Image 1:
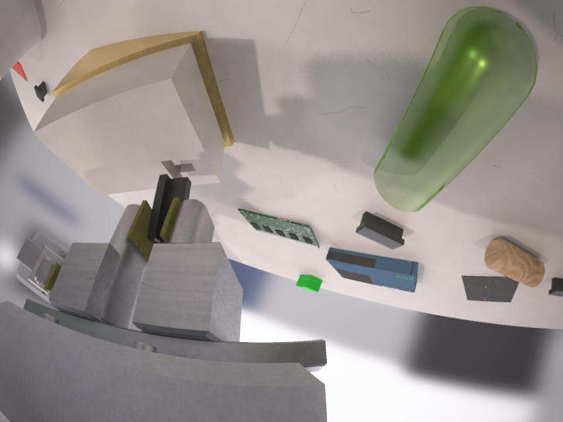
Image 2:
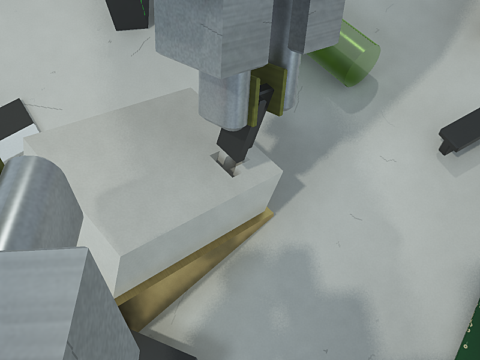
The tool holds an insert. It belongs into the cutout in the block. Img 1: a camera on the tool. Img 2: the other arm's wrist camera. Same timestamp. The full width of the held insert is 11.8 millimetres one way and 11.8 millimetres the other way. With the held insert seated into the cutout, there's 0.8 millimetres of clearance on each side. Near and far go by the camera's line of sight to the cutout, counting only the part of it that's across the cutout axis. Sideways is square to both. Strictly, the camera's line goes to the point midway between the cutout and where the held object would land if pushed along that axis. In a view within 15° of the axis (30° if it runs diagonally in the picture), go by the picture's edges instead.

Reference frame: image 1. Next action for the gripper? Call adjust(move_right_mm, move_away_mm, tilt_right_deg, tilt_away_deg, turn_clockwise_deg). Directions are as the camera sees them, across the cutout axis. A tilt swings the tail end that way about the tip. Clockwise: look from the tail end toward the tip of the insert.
adjust(0.0, 0.0, 0, 0, 0)
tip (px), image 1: (177, 179)
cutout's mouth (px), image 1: (180, 168)
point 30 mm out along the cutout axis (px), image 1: (168, 233)
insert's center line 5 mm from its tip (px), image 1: (175, 189)
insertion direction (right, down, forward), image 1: [-0.04, -0.91, 0.42]
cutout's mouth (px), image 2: (233, 160)
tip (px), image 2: (237, 149)
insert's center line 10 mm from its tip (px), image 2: (244, 130)
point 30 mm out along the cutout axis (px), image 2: (255, 99)
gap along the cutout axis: 5.8 mm
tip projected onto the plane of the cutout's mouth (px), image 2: (233, 160)
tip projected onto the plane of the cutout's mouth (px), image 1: (180, 168)
